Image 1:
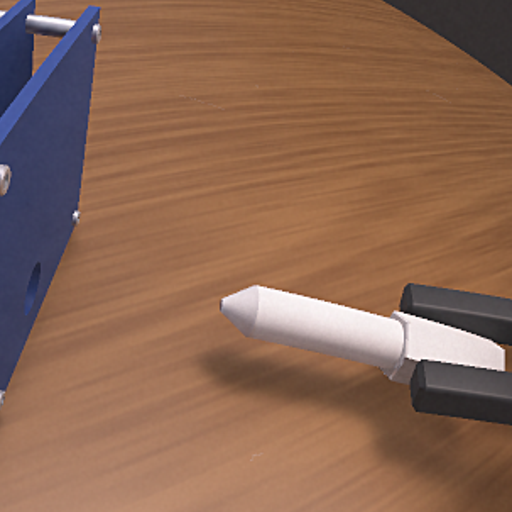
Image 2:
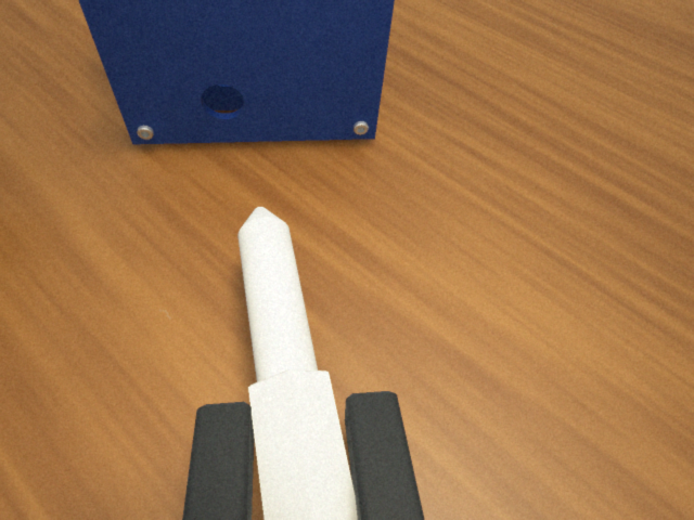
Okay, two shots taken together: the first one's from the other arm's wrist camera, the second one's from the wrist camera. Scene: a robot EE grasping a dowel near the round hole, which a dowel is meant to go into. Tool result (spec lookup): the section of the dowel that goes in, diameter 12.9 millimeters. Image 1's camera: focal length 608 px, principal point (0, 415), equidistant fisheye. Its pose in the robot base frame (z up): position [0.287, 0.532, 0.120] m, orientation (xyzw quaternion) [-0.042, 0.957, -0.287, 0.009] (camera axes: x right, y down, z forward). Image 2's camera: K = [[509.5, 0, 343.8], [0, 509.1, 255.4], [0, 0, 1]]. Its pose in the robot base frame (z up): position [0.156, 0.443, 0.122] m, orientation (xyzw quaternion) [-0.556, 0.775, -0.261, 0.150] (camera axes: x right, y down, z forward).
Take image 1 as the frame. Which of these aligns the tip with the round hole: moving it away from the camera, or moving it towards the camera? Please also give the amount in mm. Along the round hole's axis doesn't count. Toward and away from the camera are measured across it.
towards, 8 mm
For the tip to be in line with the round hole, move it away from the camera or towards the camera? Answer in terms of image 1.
towards
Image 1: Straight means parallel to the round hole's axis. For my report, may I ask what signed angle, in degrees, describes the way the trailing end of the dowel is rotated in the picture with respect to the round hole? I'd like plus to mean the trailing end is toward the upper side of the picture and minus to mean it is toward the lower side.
+5°
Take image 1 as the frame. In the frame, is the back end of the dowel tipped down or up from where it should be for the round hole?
up
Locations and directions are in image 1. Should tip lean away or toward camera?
away
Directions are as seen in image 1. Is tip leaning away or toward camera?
toward
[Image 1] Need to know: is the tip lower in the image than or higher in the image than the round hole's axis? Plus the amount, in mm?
higher, 8 mm
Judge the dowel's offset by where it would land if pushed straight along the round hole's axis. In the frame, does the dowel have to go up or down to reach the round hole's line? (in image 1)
It has to go down in the frame.
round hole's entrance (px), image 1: (32, 288)
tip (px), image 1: (220, 304)
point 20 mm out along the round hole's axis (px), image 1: (115, 310)
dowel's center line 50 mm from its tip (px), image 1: (397, 346)
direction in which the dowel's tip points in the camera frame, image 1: [-0.98, -0.18, 0.11]
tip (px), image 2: (260, 210)
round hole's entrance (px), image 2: (222, 102)
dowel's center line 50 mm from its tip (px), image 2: (290, 394)
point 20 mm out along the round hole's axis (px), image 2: (220, 147)
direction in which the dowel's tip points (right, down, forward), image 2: [-0.22, -0.81, 0.55]
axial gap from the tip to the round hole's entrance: 44 mm
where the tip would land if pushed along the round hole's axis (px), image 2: (259, 100)
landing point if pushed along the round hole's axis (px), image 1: (45, 257)
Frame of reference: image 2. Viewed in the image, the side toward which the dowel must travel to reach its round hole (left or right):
Left
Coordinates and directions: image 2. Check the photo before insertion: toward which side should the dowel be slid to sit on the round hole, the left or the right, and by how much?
The left, 11 mm
